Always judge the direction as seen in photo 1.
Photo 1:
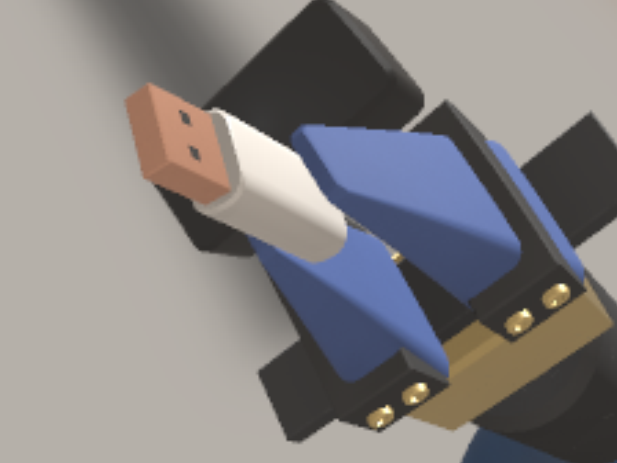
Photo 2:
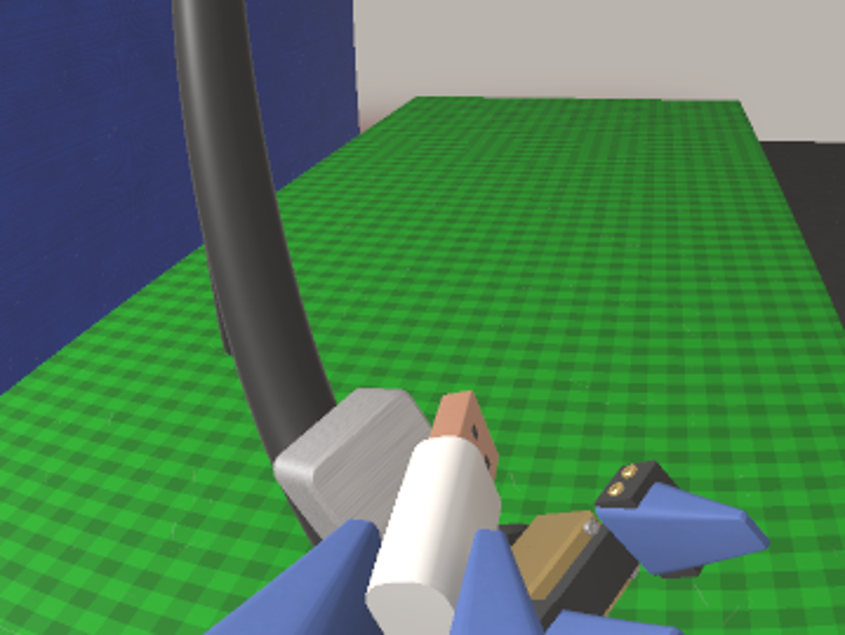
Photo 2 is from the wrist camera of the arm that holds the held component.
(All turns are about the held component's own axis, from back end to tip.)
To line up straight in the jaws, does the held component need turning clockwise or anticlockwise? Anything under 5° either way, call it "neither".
anticlockwise
